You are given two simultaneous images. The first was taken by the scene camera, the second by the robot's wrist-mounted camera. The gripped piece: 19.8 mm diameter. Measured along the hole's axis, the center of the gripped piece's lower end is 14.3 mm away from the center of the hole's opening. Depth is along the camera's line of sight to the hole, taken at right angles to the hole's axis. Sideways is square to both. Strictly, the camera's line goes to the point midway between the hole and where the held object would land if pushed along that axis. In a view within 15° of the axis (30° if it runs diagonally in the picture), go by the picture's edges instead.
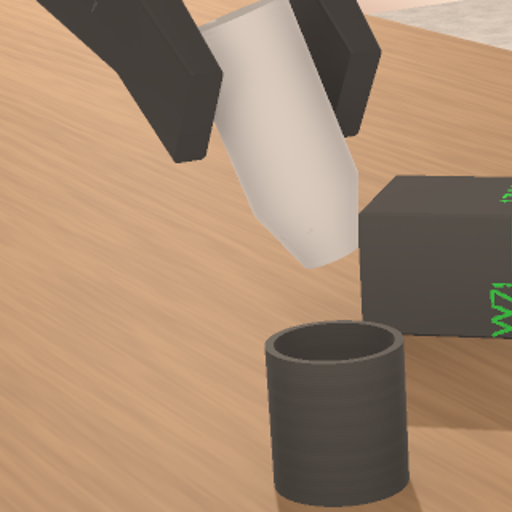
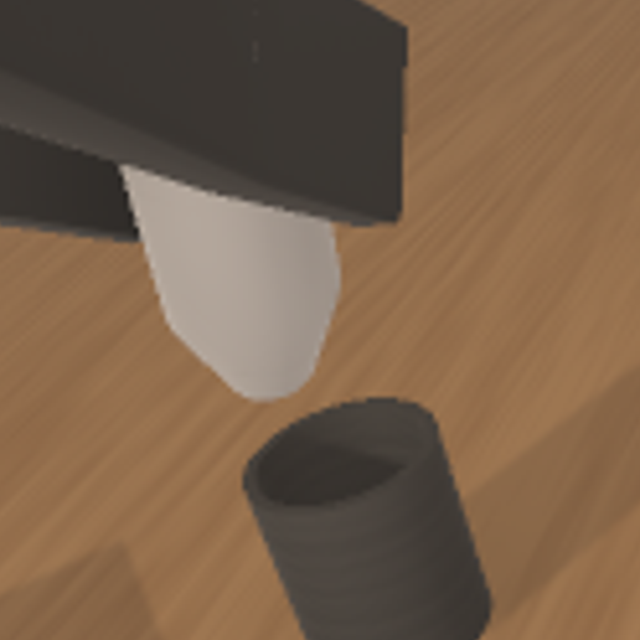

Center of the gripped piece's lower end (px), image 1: (332, 256)
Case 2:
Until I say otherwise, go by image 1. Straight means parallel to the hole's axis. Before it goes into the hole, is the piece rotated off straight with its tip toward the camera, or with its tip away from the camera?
It's rotated with its tip toward the camera.
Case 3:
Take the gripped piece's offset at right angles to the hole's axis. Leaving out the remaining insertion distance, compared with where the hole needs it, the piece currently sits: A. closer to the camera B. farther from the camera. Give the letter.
B
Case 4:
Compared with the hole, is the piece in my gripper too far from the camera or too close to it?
It's too far from the camera.
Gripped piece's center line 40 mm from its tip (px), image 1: (243, 42)
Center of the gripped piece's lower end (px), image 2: (271, 367)
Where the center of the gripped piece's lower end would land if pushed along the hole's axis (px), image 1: (336, 333)
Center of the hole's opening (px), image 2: (339, 452)
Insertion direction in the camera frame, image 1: [0.05, 0.91, 0.41]
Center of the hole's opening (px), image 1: (334, 341)
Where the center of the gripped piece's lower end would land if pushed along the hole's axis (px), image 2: (308, 470)
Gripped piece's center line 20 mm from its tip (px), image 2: (238, 233)
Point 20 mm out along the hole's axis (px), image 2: (289, 306)
